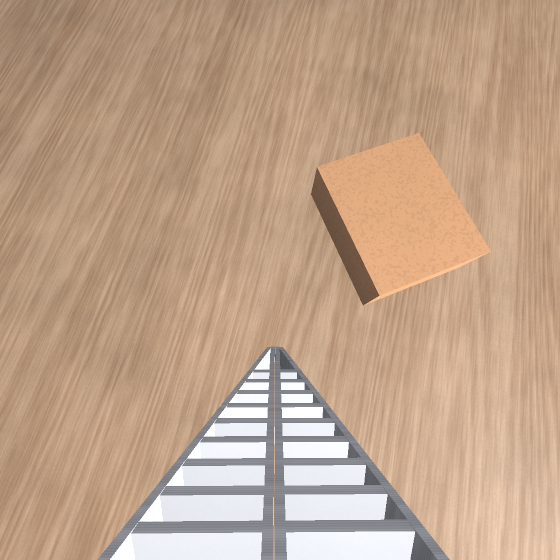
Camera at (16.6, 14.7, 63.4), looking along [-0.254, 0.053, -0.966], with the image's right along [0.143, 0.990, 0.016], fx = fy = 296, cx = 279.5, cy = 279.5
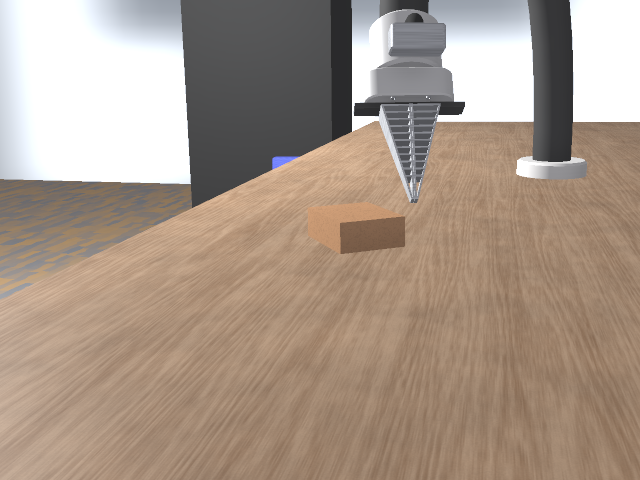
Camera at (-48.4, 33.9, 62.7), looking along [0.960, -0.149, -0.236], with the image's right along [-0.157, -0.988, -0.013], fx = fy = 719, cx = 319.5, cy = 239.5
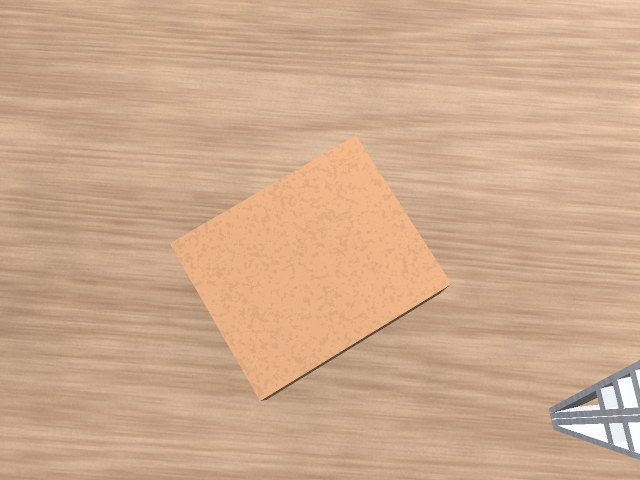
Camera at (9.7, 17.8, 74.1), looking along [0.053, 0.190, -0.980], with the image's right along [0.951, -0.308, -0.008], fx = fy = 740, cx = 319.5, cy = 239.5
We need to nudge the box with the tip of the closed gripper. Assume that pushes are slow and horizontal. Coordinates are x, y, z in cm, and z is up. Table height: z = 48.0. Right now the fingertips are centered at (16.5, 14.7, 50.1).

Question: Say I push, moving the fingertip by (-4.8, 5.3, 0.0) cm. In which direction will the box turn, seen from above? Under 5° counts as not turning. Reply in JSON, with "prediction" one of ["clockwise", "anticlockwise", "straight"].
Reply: {"prediction": "straight"}

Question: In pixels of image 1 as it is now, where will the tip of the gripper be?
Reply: (370, 240)

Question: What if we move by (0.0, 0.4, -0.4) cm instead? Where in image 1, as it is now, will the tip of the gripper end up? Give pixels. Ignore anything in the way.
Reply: (284, 356)
